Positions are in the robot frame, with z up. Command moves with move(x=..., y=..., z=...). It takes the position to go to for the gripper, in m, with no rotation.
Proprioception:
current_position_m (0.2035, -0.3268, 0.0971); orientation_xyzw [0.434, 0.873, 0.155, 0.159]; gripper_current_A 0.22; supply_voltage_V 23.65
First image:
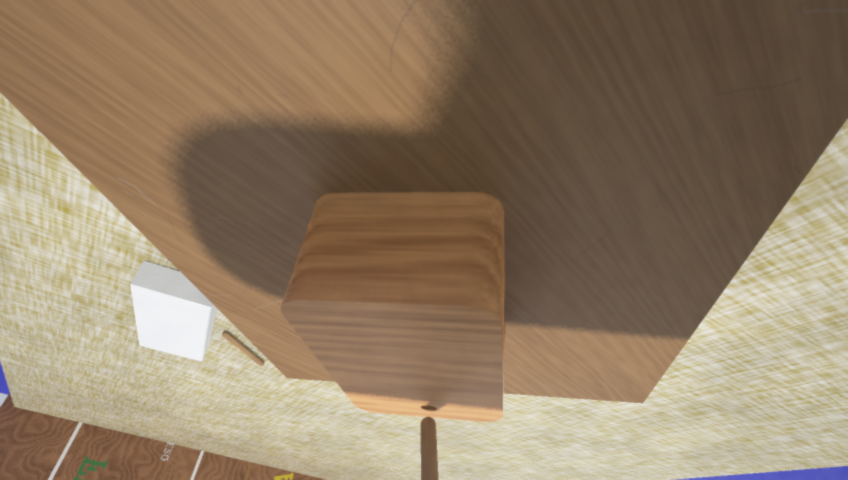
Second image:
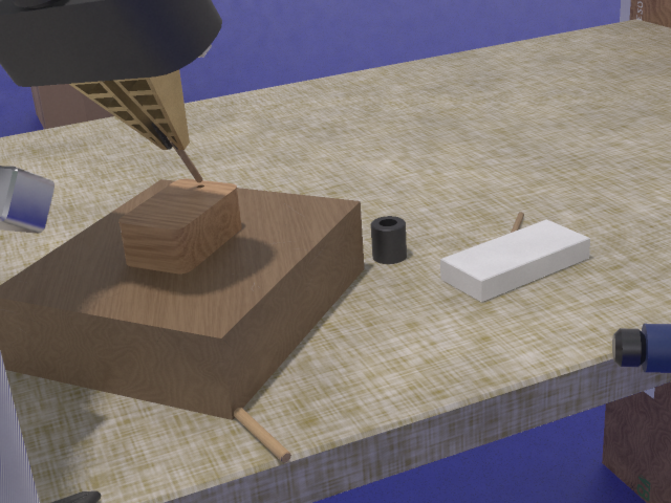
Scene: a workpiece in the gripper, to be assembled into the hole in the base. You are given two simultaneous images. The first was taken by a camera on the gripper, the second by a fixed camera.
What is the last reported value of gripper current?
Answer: 0.22 A
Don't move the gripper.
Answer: move(x=0.2035, y=-0.3268, z=0.0971)
